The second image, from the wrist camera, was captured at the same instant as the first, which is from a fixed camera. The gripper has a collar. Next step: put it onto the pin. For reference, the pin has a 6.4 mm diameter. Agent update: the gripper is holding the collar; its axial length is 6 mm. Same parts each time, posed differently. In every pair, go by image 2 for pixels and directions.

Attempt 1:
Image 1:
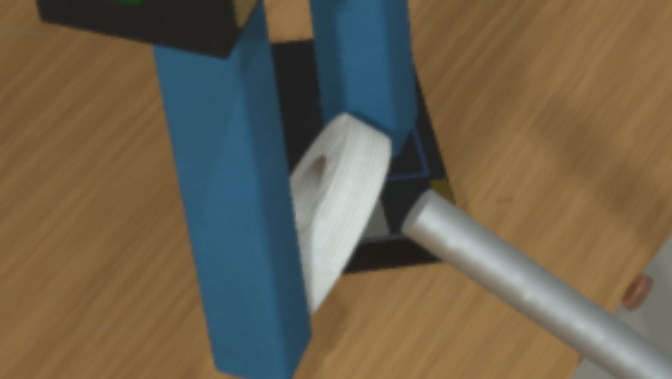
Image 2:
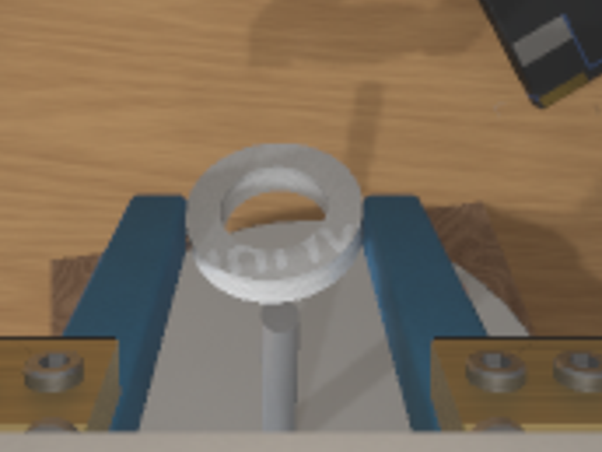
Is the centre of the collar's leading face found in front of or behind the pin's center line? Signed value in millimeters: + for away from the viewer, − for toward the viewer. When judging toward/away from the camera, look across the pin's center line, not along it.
14

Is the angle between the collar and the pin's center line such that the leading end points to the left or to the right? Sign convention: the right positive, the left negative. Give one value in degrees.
5
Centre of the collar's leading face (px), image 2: (276, 230)
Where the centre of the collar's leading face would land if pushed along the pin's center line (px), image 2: (276, 247)
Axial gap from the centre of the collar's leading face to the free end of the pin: 5 mm

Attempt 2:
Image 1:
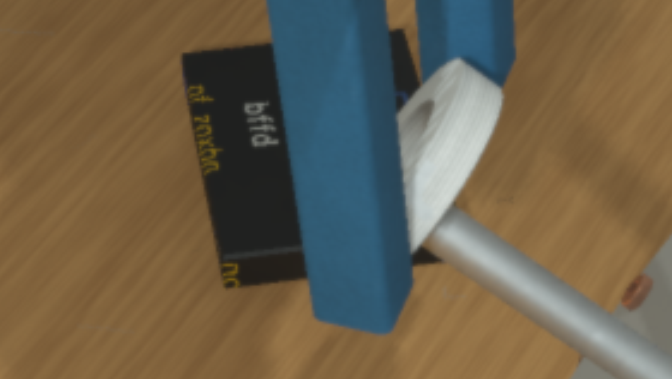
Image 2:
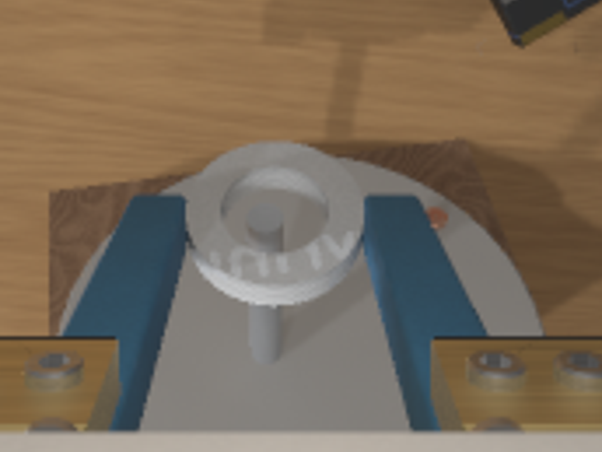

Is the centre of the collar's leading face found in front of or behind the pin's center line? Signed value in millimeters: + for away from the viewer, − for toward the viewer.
-3

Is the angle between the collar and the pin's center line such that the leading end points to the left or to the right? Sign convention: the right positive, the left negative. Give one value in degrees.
0
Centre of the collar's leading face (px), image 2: (274, 230)
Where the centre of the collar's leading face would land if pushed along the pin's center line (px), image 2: (274, 231)
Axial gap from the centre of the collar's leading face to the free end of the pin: 0 mm

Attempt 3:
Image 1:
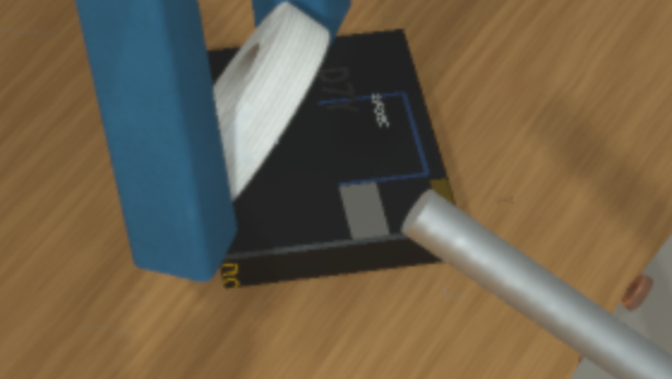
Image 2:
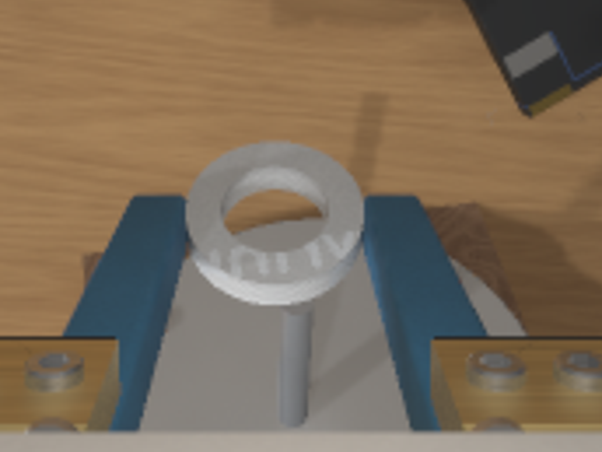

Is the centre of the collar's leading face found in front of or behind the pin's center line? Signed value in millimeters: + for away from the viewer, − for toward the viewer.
0

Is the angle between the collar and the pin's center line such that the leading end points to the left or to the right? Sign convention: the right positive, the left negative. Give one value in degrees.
0
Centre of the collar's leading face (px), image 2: (274, 230)
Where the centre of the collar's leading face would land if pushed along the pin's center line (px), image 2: (274, 300)
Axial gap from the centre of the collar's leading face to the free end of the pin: 22 mm

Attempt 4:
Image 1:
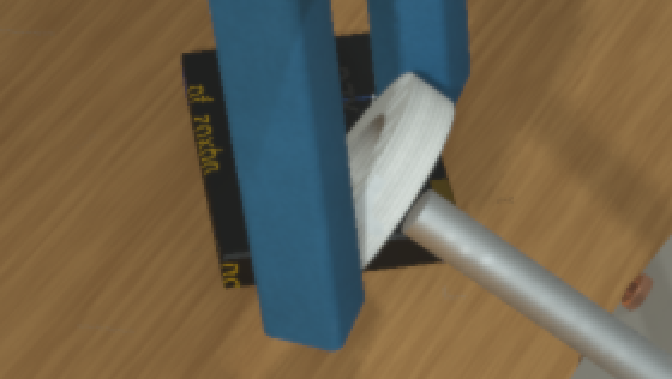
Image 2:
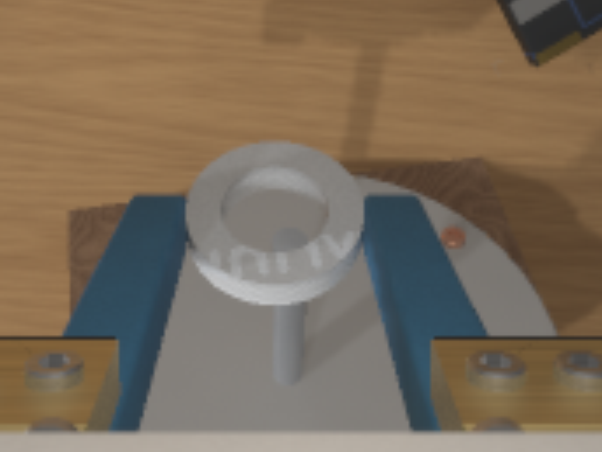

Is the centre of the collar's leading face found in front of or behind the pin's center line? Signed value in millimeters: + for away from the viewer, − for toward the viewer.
-1

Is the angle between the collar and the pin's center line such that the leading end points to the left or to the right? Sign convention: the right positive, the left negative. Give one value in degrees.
0
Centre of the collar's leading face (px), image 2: (274, 230)
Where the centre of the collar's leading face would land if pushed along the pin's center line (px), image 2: (274, 245)
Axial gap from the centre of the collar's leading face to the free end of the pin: 4 mm

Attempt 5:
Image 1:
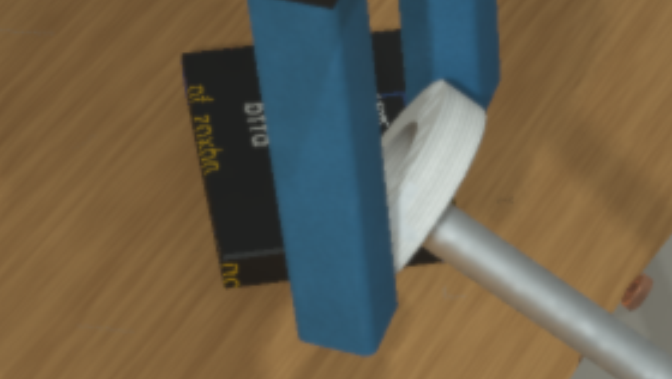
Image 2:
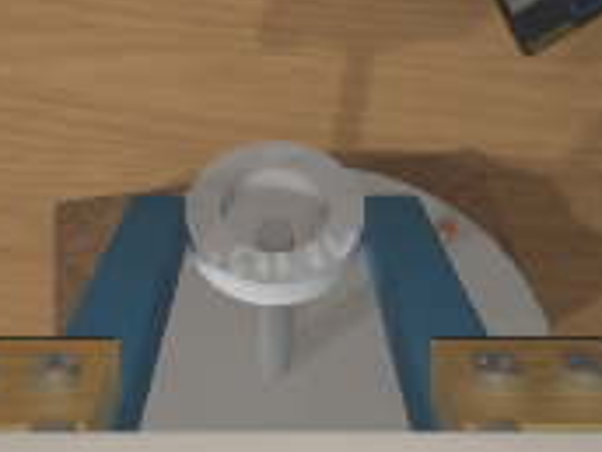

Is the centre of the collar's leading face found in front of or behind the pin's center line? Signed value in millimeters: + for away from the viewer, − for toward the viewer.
0

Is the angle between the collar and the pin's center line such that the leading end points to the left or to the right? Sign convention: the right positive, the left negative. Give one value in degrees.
0
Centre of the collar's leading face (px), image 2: (274, 230)
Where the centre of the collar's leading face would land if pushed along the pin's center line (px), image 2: (274, 231)
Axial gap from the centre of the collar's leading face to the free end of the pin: 0 mm
